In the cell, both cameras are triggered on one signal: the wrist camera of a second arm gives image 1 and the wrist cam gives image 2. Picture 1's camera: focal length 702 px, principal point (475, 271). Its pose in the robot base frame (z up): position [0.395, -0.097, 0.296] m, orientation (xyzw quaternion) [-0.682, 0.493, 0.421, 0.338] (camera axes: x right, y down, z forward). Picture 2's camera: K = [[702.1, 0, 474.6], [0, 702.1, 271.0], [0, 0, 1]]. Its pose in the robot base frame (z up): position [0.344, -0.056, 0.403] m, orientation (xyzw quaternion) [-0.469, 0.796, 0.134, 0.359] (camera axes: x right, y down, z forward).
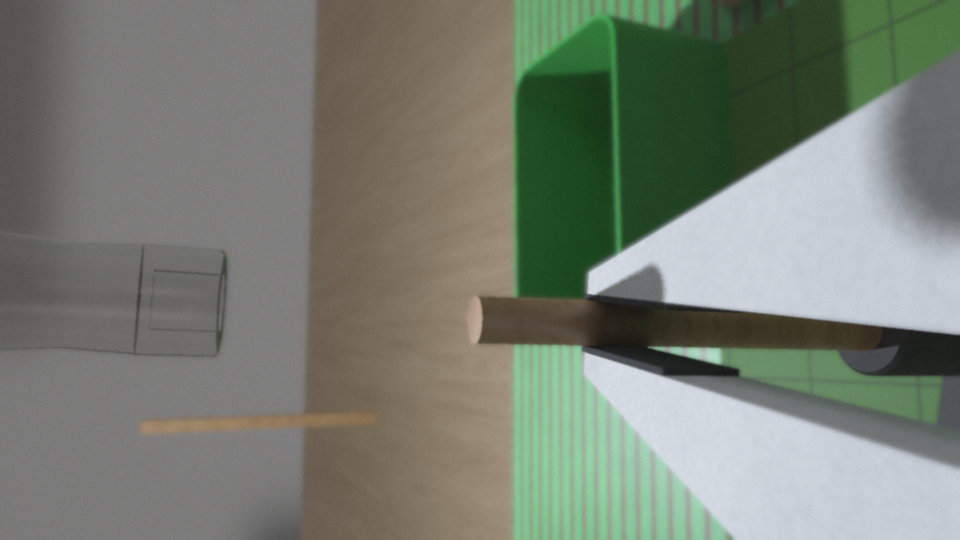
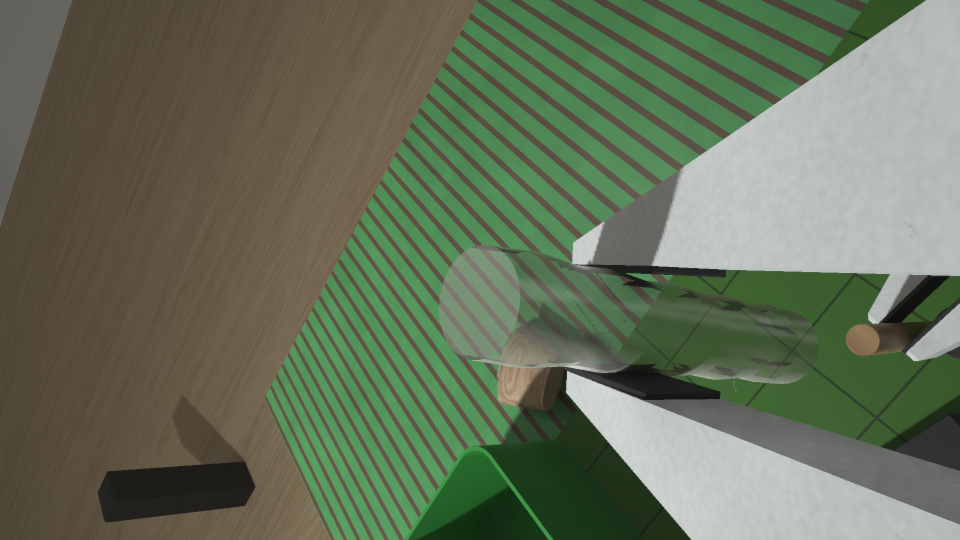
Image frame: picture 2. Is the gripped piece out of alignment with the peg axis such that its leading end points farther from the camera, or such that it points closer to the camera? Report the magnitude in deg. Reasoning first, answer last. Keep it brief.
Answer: If it were straight, the gripped piece would be seen about 26° from end-on
It's seen about 23° from end-on
Its back end leans 26 - 23 = 3° closer to the camera, so its leading end points farther from the camera
Answer: Farther, 3°

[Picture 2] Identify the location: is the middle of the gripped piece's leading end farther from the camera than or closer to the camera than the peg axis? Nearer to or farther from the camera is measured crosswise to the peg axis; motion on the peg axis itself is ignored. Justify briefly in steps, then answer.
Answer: Picture 2: leading end at (780, 346), peg at (862, 340)
Picture 1: leading end at (221, 303), peg at (474, 319)
Let g be the gap along the axis, d the offset away from picture 2's camera, and s the offset downward in picture 2
s ≈ -0.1 mm
In picture 2 it looks 11.5 mm out along the axis: 0.36 g + 0.93 d = 11.5
In picture 1 it looks 27.5 mm out along the axis: 0.95 g + 0.22 d + 0.2 s = 27.5
Solving: g = 28.7 mm, d = 1.3 mm
Answer: Farther
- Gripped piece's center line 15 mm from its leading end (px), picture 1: (62, 294)
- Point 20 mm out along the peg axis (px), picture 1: (302, 314)
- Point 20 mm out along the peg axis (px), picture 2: (813, 344)
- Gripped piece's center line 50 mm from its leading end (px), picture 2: (590, 318)
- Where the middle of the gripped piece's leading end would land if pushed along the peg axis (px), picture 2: (854, 340)
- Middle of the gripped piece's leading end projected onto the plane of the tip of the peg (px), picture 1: (472, 311)

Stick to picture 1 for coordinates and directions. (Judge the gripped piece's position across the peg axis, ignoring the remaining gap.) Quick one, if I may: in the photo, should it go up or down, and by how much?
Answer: Down, 1.0 mm

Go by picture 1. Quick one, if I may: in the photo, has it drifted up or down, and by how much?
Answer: Up, 1.0 mm
